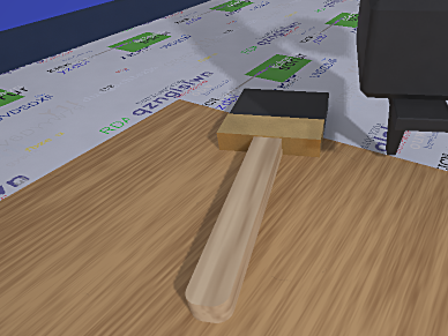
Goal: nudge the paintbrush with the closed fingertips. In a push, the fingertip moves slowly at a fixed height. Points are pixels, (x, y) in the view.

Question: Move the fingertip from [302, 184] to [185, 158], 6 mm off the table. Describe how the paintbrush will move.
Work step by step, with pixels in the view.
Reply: In the view, it goes mostly left.
The center of mass is at [268, 144].
The push's line passes below the center of mass.
Pushing left, below the center of mass, turns it clockwise.
Answer: It slides, and turns clockwise by about 40° (seen from above).
